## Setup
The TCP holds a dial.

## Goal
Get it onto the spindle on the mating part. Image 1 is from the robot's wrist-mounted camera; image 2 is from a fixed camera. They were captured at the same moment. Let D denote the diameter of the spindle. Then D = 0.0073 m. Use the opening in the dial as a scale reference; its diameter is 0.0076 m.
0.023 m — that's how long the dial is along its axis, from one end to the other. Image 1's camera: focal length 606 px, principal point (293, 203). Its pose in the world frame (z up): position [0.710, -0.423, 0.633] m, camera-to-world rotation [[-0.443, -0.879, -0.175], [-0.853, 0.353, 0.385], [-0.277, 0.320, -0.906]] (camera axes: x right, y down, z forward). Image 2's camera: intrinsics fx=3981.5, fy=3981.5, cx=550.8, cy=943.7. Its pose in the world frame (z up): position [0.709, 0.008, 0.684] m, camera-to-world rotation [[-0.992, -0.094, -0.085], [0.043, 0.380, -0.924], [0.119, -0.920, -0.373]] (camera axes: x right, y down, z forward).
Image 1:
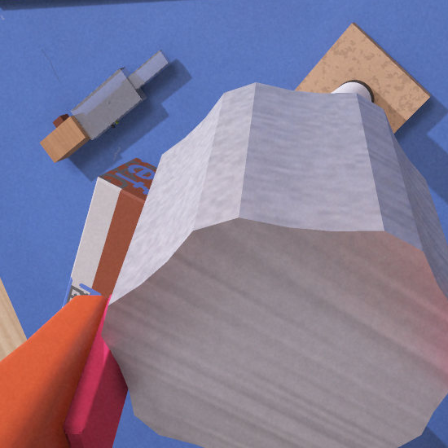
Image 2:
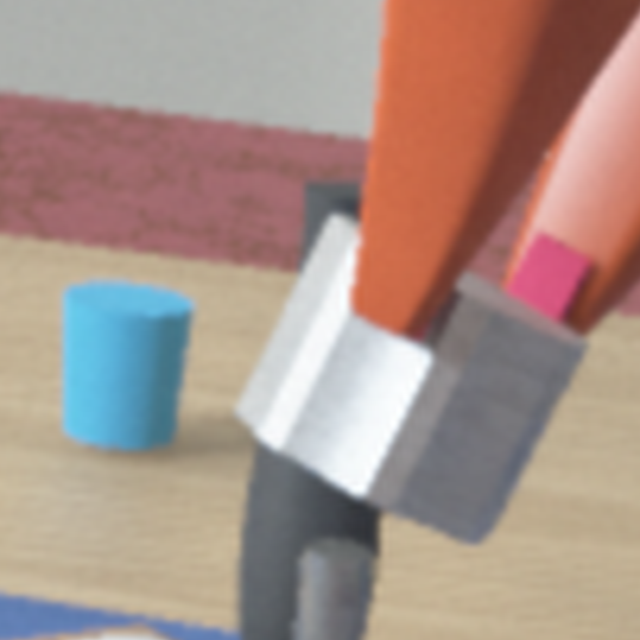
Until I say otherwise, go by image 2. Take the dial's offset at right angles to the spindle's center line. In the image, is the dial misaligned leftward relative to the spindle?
No
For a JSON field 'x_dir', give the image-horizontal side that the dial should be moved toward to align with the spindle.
left
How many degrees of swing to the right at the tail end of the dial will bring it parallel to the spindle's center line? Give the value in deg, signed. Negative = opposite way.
-20.6
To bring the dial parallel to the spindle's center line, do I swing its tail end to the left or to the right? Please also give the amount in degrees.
left, 20.6°
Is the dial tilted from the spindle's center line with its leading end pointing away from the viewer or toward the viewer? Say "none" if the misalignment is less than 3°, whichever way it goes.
toward
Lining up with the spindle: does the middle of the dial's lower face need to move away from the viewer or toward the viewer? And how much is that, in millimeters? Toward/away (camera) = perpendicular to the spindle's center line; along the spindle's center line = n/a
toward, 8 mm
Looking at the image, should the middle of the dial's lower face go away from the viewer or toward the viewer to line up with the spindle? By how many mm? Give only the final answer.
toward, 8 mm
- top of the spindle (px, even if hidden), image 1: (244, 196)
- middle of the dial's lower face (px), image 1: (290, 203)
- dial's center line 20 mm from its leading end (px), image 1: (289, 336)
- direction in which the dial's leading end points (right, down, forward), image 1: [0.00, -0.57, 0.82]
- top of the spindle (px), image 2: (339, 550)
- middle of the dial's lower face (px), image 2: (363, 479)
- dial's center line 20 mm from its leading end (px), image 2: (450, 307)
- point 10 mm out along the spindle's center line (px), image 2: (348, 457)
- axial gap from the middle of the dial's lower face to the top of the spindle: 6 mm
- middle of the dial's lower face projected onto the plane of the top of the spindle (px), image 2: (358, 531)
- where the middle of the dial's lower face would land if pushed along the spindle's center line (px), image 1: (303, 188)
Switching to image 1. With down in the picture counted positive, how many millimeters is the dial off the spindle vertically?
-2 mm
